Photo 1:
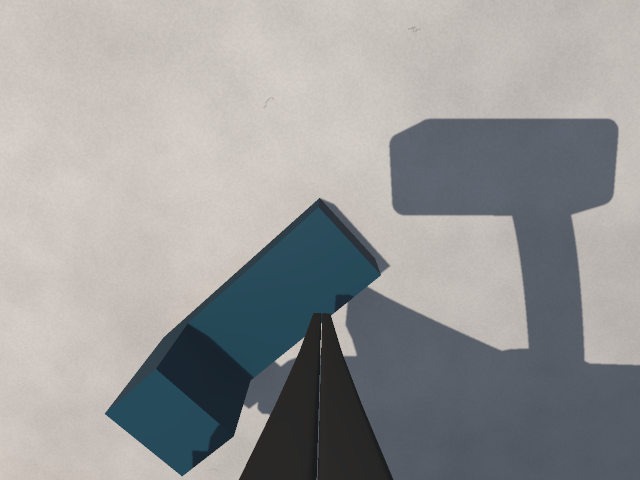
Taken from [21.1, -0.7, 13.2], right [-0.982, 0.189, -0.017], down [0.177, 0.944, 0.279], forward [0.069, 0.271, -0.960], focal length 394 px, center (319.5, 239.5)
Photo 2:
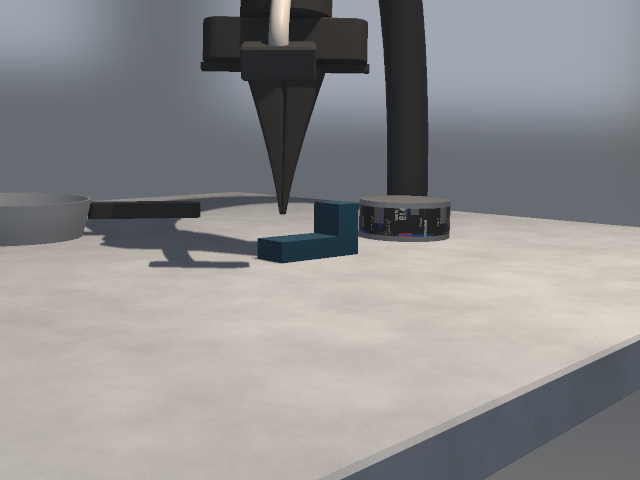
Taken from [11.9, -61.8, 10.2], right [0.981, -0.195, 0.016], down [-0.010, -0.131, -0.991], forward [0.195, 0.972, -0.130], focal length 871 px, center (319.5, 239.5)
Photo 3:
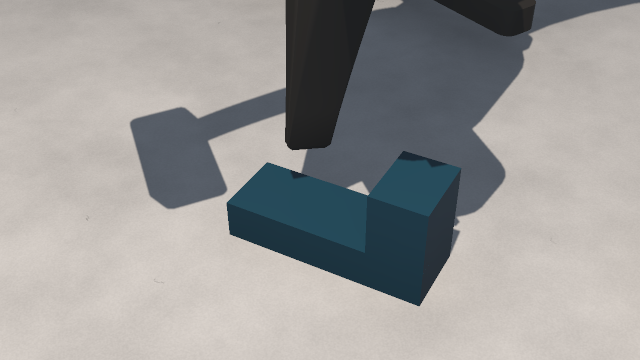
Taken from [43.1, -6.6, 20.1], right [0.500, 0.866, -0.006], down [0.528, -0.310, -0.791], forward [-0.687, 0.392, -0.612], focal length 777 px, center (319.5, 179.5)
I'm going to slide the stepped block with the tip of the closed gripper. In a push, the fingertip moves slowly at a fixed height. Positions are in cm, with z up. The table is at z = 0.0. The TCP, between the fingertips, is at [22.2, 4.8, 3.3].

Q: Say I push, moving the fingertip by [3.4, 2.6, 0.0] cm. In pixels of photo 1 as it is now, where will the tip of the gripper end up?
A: [227, 426]

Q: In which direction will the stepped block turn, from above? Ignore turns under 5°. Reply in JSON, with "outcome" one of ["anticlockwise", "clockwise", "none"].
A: {"outcome": "clockwise"}

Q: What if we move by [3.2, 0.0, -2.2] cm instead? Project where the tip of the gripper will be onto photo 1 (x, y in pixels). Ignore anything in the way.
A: [230, 317]

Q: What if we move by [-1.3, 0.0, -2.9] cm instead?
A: [358, 286]

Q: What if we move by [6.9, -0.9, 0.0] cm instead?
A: [78, 345]

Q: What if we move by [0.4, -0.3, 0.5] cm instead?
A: [303, 337]

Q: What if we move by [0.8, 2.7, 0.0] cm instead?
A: [311, 418]
